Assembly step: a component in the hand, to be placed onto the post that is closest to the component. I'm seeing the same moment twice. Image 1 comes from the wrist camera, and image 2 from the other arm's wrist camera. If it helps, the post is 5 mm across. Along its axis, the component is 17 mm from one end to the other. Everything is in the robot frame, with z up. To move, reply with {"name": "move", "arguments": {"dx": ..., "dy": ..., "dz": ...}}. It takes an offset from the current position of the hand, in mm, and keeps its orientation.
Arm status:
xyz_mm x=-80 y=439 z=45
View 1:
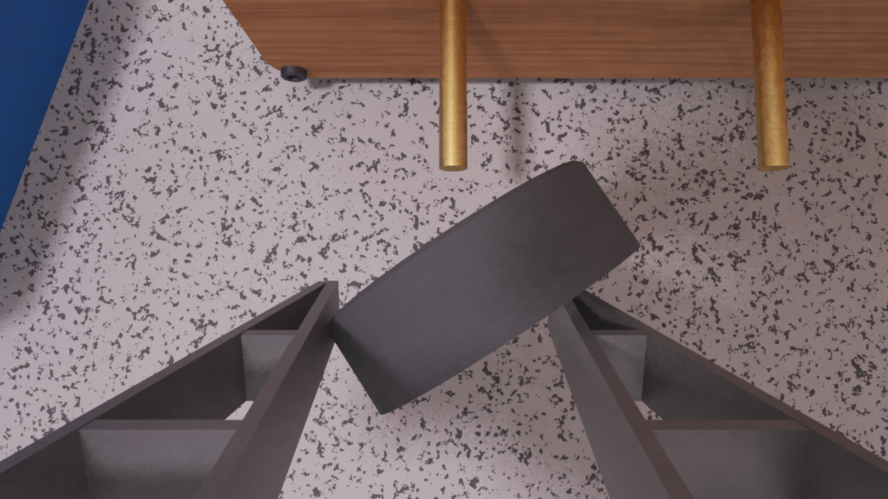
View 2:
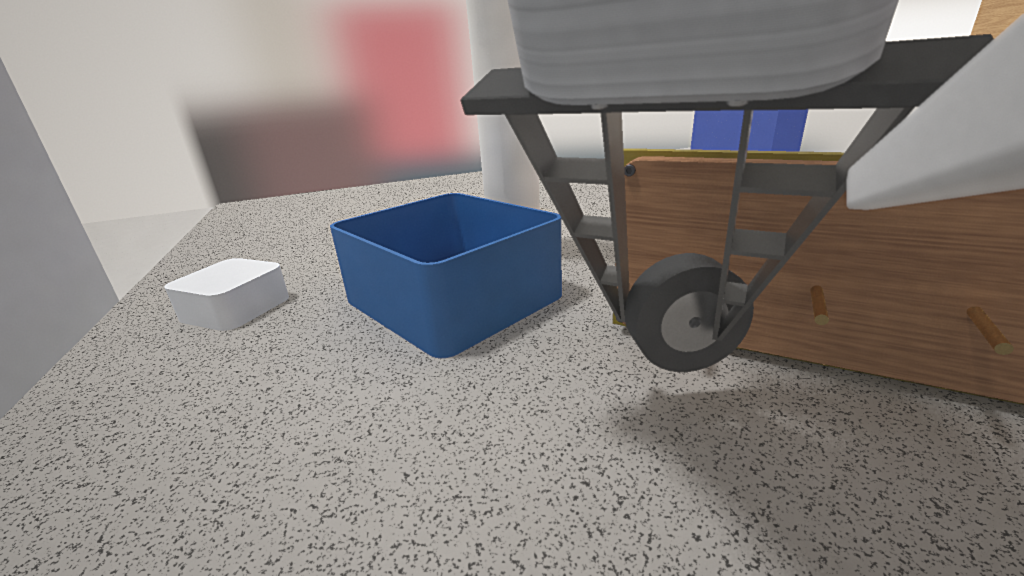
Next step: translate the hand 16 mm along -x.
{"name": "move", "arguments": {"dx": -16, "dy": 0, "dz": 0}}
